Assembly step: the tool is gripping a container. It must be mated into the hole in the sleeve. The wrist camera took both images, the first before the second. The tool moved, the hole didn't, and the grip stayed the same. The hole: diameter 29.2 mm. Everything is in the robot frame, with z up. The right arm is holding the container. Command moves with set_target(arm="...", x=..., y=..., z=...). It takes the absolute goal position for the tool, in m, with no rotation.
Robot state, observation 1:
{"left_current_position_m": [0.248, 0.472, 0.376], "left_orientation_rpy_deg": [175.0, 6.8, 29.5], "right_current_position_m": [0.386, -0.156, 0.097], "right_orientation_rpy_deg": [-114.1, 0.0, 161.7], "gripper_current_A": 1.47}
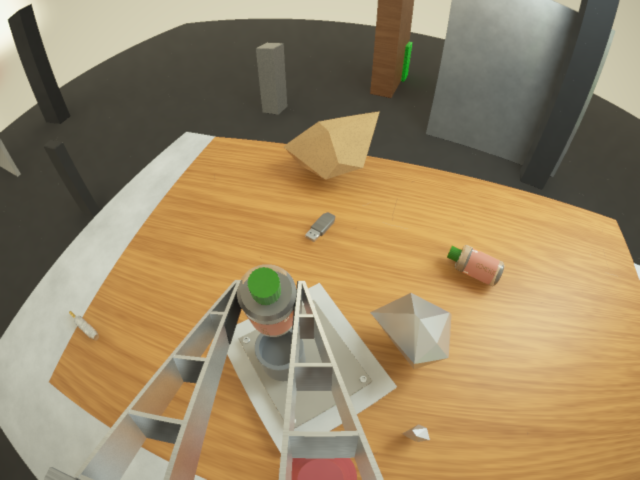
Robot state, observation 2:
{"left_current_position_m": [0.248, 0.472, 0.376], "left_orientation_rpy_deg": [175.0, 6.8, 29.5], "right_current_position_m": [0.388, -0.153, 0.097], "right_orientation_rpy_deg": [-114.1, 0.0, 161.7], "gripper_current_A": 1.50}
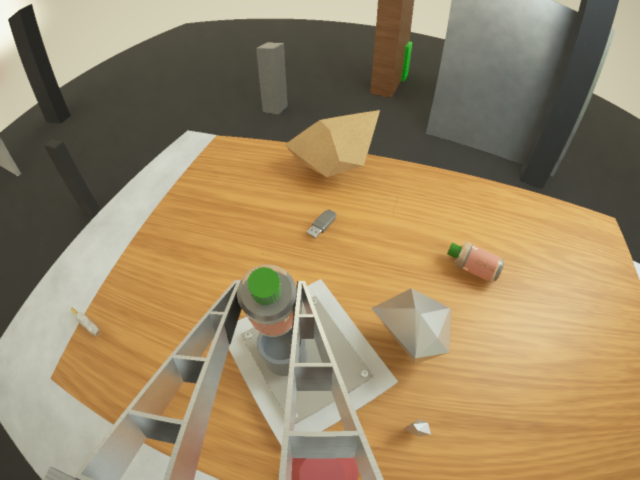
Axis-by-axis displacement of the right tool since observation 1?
[0.002, 0.003, 0.000]
